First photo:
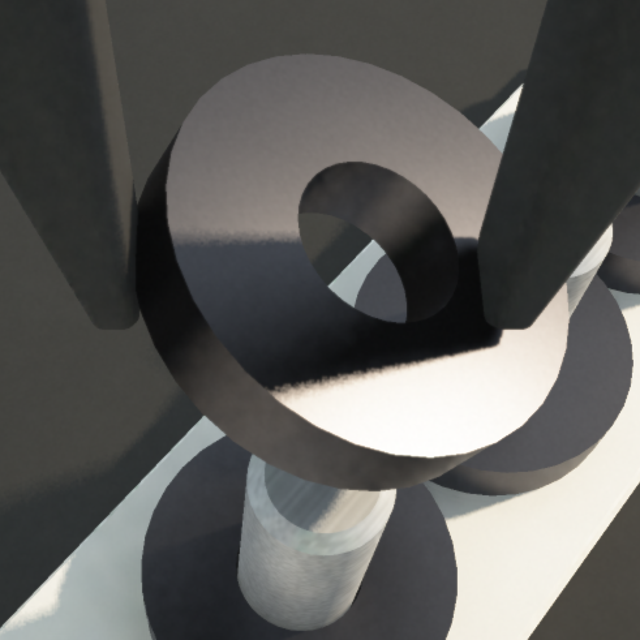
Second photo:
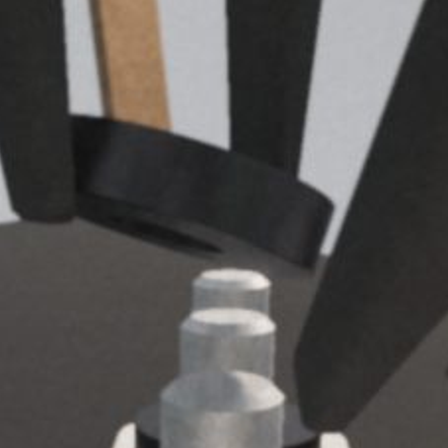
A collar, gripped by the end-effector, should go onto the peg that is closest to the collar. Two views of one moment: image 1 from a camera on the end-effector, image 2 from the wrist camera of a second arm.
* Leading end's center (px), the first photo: (332, 287)
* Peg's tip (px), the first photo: (323, 475)
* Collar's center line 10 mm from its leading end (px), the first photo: (377, 242)
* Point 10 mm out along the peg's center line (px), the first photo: (331, 443)
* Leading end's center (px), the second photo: (165, 234)
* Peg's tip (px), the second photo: (222, 382)
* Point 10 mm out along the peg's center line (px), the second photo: (223, 316)
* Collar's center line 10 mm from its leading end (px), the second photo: (185, 171)
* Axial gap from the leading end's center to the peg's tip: 20.6 mm
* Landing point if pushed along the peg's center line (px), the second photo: (163, 364)
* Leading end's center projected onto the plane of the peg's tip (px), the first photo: (315, 370)

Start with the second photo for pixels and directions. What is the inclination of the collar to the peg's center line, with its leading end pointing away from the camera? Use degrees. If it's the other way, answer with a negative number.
-14

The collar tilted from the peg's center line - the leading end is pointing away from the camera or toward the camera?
Toward

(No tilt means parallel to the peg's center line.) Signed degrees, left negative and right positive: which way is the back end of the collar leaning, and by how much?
+17°

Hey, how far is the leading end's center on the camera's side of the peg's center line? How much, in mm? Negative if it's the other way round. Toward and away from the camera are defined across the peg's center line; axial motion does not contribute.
-10.7

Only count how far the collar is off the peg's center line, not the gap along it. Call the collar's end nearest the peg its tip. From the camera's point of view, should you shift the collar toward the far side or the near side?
The near side

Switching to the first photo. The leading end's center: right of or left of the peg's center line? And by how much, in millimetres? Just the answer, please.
Left, 3.6 mm
